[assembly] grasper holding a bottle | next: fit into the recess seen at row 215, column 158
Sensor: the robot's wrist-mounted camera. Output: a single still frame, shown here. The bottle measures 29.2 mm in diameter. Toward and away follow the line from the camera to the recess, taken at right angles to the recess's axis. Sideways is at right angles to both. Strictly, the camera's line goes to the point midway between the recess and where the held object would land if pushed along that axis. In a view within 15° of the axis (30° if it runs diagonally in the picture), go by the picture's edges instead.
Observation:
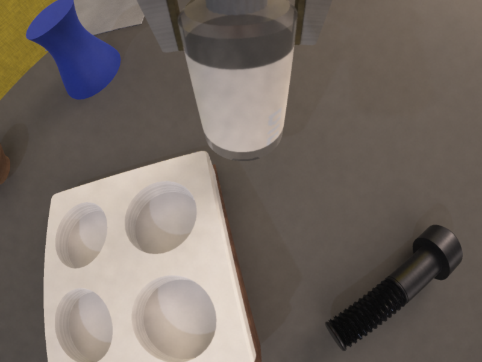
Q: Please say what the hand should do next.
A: Swing the bottle's rear end 2° to the left and 4° further from the camera, pivoting on its leading end. Shift the bottle 42 mm to the left and 12 mm nearer to the camera. Then guide it straight in.
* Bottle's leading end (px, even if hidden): (243,131)
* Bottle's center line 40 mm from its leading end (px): (238,39)
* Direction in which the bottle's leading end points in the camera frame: [0.04, 0.46, 0.89]
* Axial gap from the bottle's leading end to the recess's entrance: 11 mm
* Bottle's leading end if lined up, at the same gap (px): (147,203)
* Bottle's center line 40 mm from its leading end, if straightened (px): (228,36)
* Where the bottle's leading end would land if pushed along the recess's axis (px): (246,148)
